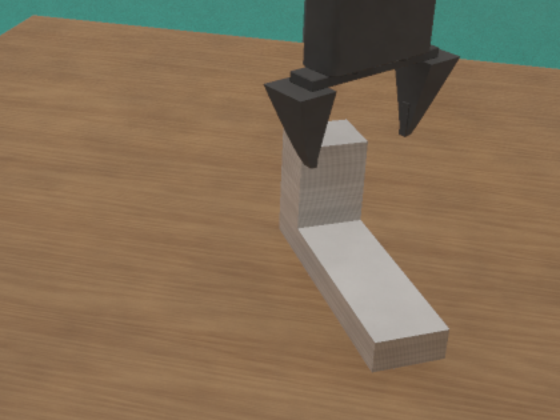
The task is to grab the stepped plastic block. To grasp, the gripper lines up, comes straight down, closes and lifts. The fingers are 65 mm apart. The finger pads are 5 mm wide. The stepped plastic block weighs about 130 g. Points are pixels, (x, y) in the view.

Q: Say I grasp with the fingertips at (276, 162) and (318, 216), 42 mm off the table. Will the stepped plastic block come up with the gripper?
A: Yes
